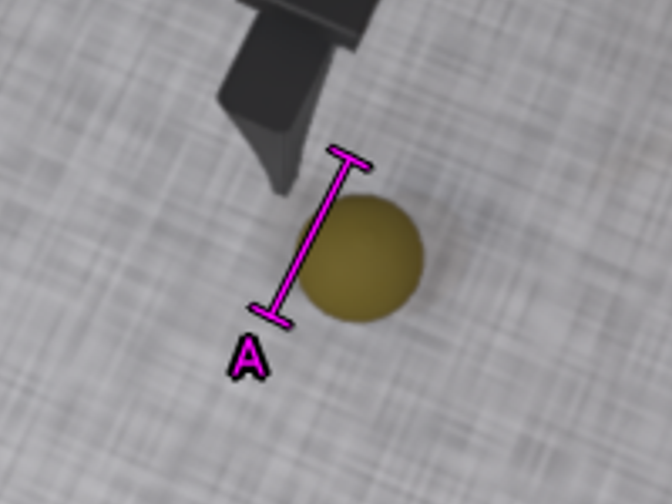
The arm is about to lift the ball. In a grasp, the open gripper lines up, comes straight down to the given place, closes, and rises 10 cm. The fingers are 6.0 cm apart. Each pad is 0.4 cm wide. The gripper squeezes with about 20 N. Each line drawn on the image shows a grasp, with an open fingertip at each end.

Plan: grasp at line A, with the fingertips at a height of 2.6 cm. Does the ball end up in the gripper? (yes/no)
no
